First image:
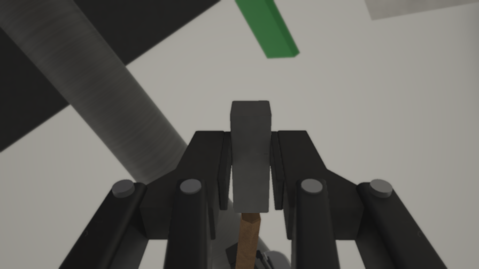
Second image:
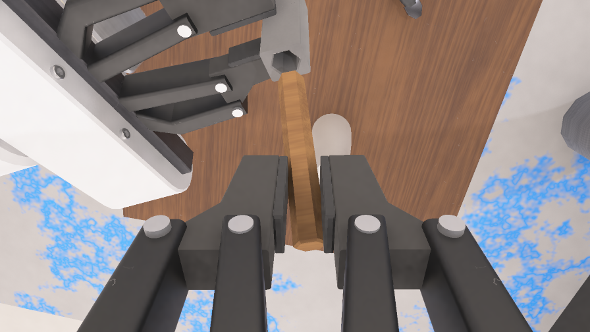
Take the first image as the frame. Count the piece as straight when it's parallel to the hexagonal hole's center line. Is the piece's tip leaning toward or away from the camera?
It's leaning toward the camera.
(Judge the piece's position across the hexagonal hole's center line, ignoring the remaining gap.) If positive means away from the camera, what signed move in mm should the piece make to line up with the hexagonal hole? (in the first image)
-1.7 mm
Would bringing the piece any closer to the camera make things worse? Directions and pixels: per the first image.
No
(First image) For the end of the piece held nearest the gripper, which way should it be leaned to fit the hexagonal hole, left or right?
right
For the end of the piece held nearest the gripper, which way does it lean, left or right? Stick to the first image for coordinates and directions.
left
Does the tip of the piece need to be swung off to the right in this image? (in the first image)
No.
